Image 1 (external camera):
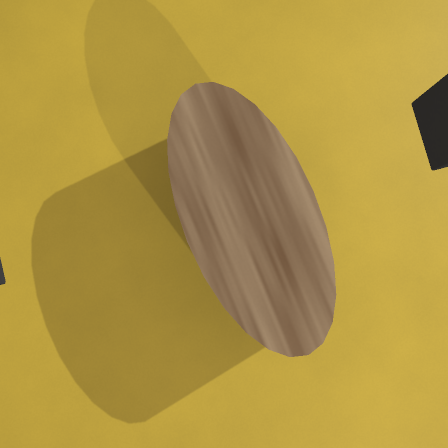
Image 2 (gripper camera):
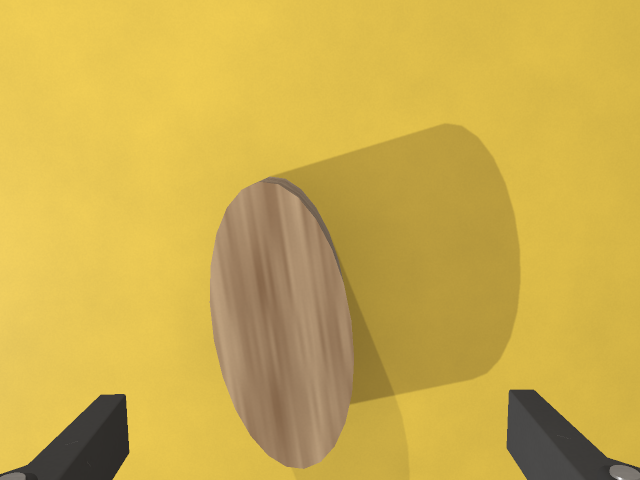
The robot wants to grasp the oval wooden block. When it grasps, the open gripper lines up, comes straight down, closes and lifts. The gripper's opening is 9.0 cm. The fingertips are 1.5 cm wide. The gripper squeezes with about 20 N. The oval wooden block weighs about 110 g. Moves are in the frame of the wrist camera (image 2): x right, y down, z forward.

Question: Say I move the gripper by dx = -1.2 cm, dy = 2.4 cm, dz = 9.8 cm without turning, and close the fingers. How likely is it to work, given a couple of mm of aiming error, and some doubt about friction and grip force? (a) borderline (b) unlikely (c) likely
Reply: a

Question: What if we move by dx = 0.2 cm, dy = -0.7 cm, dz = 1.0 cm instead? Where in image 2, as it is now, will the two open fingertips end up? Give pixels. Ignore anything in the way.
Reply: (148, 382) and (503, 378)

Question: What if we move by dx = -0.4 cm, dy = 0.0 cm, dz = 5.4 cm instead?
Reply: (170, 371) and (442, 368)

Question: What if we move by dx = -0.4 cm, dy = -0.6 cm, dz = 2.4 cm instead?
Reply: (142, 375) and (465, 371)

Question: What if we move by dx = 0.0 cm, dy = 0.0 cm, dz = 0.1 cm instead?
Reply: (129, 422) and (505, 418)

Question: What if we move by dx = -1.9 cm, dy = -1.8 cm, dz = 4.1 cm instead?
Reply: (109, 322) and (401, 319)

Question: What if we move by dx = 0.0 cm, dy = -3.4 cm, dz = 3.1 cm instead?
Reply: (163, 272) and (472, 268)
